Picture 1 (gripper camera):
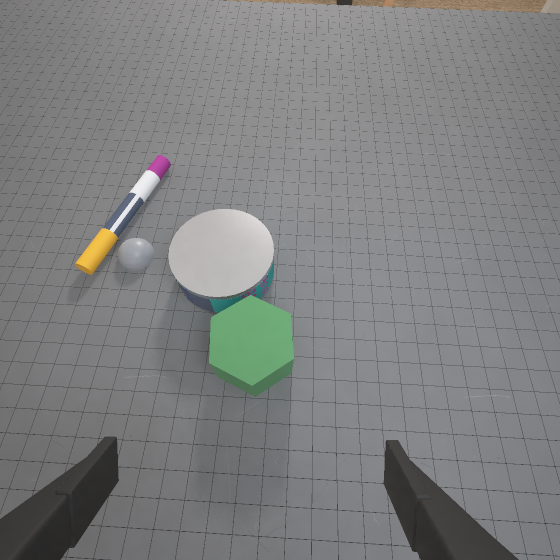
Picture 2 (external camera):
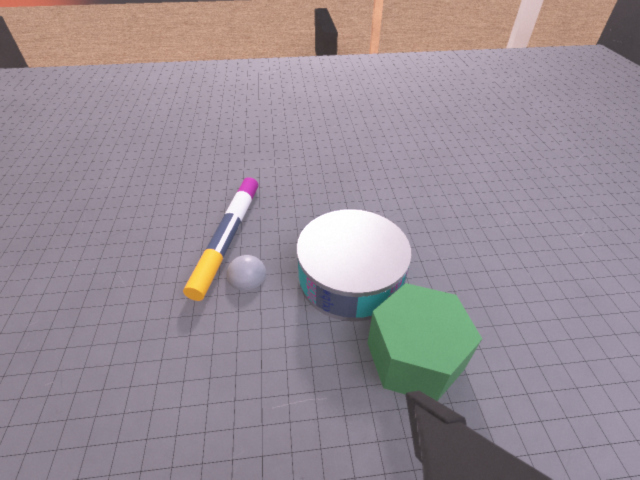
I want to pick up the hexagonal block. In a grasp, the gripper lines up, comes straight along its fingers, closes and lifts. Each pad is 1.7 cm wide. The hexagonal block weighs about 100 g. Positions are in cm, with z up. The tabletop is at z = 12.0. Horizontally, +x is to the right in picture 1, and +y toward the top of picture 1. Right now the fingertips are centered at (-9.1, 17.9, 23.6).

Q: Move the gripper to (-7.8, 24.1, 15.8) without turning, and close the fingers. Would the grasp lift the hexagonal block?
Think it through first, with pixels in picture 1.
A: Open fingertips: (203, 359) and (360, 361)
Their height above the table: 3.8 cm
Way in: clear.
The fingers overlap it by 0.7 cm from their tips.
They meet a corner or a slope.
That's too steep for friction to hold.
Answer: No.

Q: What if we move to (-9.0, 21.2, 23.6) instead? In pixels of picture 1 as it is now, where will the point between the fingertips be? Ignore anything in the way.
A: (256, 378)

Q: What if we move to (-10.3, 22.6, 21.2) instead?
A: (235, 361)

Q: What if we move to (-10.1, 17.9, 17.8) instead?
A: (239, 463)

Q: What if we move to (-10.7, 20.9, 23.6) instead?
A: (218, 385)

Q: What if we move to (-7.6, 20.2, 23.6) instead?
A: (289, 402)

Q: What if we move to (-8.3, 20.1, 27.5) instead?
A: (270, 383)

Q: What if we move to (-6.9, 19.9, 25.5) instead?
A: (307, 400)

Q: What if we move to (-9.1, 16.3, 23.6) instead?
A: (249, 507)
